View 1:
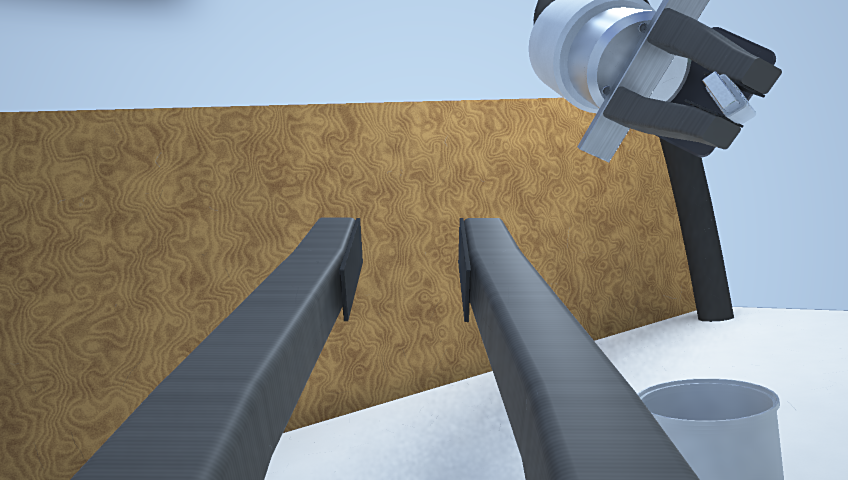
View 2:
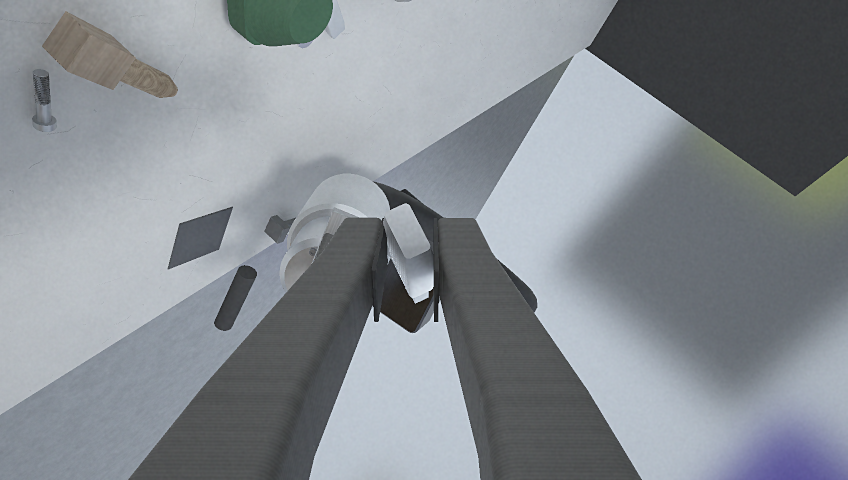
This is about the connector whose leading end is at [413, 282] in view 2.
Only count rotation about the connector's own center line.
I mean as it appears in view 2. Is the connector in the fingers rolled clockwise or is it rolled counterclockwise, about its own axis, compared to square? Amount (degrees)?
Counterclockwise, 26.2°
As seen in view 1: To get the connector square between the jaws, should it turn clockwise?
No
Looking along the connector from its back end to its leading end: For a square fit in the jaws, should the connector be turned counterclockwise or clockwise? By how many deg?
Clockwise, 26.2°
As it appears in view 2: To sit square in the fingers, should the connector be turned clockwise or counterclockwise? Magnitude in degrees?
Clockwise, 26.2°
